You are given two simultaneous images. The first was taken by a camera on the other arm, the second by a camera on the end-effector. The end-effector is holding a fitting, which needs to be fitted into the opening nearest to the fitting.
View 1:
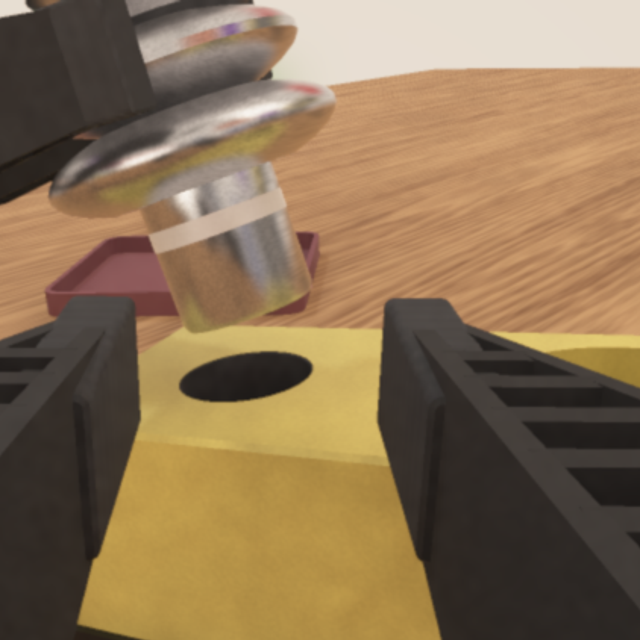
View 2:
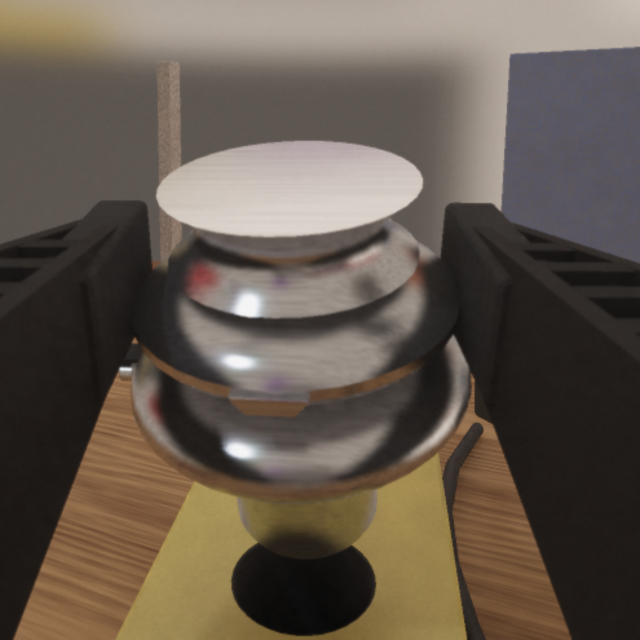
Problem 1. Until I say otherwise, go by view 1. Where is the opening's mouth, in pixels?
x=245, y=375
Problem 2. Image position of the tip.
x=249, y=309
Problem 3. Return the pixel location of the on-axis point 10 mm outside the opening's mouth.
x=238, y=326
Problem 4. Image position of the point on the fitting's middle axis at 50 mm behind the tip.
x=152, y=40
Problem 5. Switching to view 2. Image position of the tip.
x=307, y=501
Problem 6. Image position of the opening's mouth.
x=303, y=578
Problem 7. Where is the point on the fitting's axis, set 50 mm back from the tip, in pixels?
x=293, y=257
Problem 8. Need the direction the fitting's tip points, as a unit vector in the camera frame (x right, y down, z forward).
[0.05, 0.89, 0.45]
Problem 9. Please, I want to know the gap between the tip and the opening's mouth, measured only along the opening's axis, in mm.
13.5 mm
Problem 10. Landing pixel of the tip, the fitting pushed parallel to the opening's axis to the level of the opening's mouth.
x=307, y=566
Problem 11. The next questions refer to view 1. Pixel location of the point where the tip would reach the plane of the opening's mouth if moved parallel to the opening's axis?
x=259, y=376
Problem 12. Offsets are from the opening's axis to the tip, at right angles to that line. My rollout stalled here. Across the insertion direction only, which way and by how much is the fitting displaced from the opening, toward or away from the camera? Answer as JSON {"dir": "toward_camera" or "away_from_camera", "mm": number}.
{"dir": "toward_camera", "mm": 1.9}
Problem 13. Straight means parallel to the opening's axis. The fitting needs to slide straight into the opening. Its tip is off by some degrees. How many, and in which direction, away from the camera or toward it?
7.9 degrees, toward the camera.
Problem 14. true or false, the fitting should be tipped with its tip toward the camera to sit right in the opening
false
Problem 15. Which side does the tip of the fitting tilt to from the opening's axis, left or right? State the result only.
Right
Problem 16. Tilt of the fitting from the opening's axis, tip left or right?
Right
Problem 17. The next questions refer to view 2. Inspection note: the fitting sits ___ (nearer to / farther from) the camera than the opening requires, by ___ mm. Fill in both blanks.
Farther from, 3.1 mm
